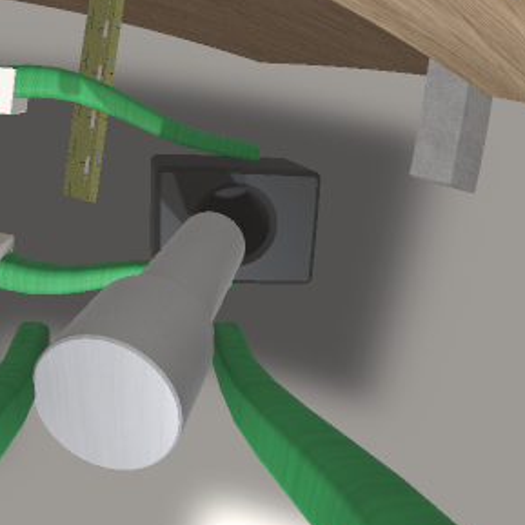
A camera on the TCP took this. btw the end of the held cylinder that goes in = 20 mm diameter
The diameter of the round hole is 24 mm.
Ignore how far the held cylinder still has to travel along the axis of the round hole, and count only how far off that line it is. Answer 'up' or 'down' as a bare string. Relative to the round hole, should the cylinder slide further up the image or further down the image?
up
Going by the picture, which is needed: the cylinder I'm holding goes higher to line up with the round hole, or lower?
higher
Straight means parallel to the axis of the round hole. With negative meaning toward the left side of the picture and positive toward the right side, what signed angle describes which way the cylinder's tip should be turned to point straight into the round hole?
-20°
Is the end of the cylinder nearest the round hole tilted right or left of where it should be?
right
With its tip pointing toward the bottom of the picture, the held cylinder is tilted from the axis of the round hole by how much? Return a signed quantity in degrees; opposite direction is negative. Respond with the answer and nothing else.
-5
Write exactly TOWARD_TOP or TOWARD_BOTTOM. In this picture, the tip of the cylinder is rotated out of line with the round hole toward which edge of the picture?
TOWARD_TOP
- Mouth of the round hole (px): (235, 225)
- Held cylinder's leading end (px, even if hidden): (211, 243)
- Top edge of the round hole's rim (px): (237, 188)
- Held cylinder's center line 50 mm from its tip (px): (163, 317)
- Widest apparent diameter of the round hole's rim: 73 px
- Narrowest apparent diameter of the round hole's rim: 71 px
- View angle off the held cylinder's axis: 22°
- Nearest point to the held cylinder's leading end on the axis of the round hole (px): (246, 238)
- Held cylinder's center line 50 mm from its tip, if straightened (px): (243, 302)
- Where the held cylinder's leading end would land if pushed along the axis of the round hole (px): (204, 229)
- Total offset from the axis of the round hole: 10.2 mm
